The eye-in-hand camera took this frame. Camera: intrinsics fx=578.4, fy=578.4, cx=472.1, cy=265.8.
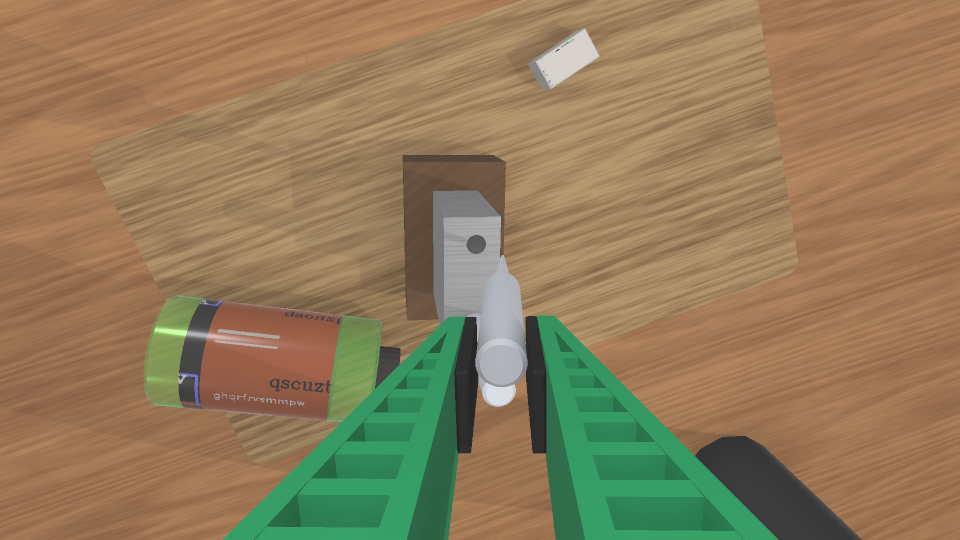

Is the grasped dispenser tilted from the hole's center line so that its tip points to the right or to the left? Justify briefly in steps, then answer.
Tip at (502, 256)
50 mm back along its center line: (502, 292)
If it were straight, that would be at (531, 299)
The difference has a component of 29.3 px to the left
At about 3.27 px/mm, that's 29.3 / 3.27 = 9.0 mm
Its tail end leans asin(9.0 / 50) = 10° that way, so its tip points to the right
Final answer: right

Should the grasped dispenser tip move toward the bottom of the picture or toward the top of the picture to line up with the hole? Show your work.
Tip at (502, 256), hole at (476, 244)
Gap along the axis ≈ 11.8 mm
Pushed straight in, it lands at (497, 249)
Its miss has a component of 5.4 px toward the bottom of the picture
Scale that way ≈ 2.42 px/mm
Offset = 5.4 / 2.42 = 2.2 mm
Final answer: up

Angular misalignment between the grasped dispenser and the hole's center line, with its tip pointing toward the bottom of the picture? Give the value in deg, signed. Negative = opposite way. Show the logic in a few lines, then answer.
Tip at (502, 256)
50 mm back along its center line: (502, 292)
If it were straight, that would be at (531, 299)
The difference has a component of 7.8 px toward the top of the picture
At about 3.15 px/mm, that's 7.8 / 3.15 = 2.5 mm
Its tail end leans asin(2.5 / 50) = 3° that way, so its tip points toward the bottom of the picture
Final answer: 3
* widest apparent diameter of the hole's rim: 20 px
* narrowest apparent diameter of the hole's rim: 19 px
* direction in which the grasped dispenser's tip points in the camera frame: [0.05, -0.23, 0.97]
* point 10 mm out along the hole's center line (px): (479, 250)
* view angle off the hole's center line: 16°
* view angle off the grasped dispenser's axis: 12°
